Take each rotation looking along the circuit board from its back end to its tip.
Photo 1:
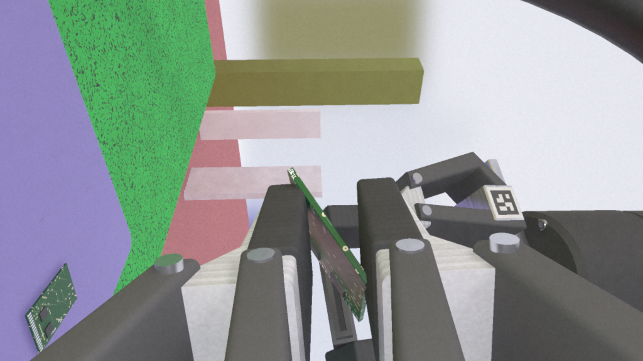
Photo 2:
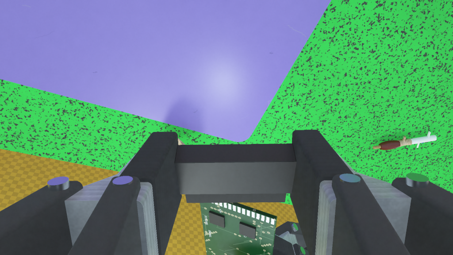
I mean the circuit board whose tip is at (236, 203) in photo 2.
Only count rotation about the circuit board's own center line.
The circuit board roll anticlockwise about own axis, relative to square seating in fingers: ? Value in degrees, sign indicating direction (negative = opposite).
+30

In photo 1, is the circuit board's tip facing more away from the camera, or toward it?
away

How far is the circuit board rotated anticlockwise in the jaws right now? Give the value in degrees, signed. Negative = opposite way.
+30
